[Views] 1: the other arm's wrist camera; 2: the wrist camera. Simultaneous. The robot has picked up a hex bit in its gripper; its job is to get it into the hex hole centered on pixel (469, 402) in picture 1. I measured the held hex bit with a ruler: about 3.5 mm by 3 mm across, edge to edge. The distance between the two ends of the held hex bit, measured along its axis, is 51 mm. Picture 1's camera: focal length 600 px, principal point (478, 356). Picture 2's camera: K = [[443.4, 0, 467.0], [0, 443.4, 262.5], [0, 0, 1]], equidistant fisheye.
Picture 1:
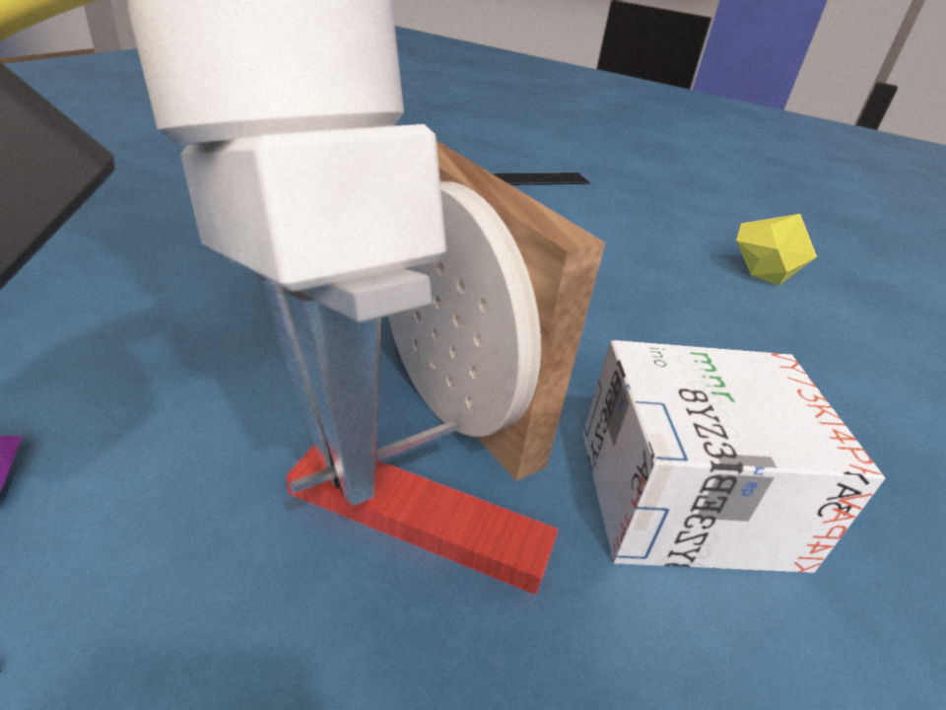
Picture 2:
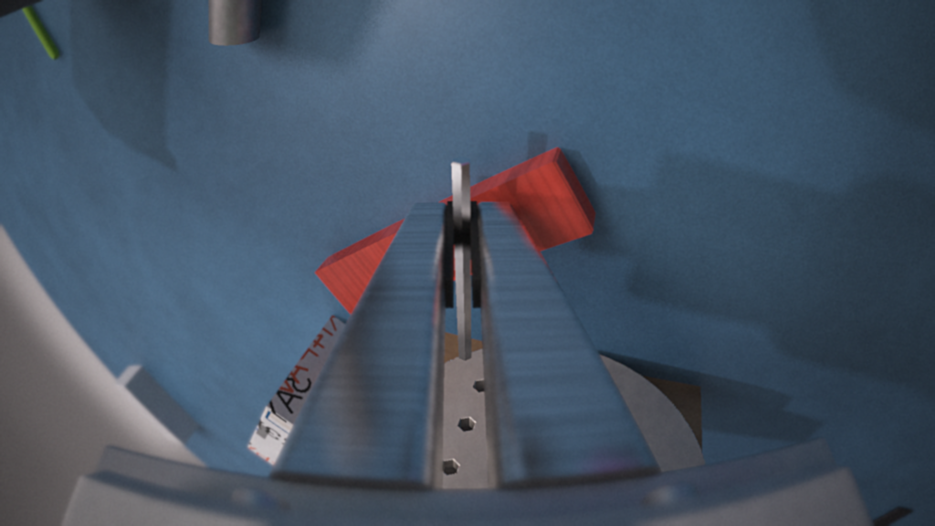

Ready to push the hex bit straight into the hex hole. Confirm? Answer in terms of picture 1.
Not yet. Turn the hex bit 18.9 deg clockwise, as seen from its rear end. Move the hex bit 5.1 mm toward the top of the picture and 1.7 mm to the far side. Then guide it straight in.
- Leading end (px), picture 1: (457, 424)
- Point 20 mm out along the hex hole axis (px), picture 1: (413, 422)
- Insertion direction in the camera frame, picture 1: [0.82, -0.26, 0.51]
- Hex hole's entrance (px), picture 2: (481, 385)
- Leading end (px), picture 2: (465, 355)
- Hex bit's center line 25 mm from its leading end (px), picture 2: (463, 277)
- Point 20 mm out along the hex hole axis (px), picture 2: (483, 331)
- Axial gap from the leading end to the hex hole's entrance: 7.5 mm
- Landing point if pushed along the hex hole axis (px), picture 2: (465, 374)
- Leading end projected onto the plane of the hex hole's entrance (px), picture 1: (477, 416)
